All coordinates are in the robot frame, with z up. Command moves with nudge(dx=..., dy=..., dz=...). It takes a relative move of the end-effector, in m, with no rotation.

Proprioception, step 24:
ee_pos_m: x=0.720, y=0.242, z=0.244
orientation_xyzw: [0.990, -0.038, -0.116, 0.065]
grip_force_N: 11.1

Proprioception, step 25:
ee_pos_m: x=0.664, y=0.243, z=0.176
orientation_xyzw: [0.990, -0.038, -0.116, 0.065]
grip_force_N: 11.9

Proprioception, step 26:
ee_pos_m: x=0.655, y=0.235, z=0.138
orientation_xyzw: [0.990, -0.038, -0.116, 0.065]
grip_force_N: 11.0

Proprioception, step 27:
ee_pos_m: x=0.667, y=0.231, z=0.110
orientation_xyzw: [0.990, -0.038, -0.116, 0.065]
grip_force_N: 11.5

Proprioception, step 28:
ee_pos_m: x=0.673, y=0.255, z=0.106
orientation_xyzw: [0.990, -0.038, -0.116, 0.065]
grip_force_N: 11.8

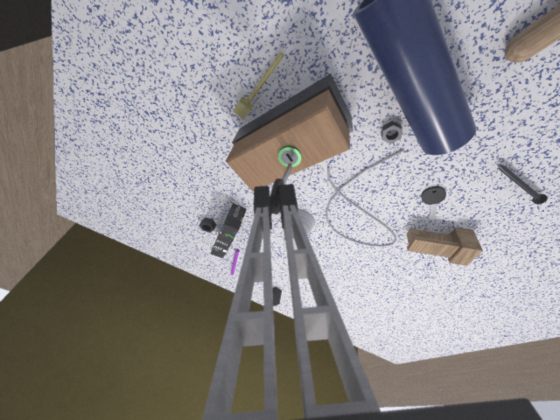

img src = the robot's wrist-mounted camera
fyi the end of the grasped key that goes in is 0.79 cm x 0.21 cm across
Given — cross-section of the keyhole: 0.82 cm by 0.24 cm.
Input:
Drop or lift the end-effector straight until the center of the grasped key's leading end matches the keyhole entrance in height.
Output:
nudge(dx=0.000, dy=0.000, dz=-0.007)
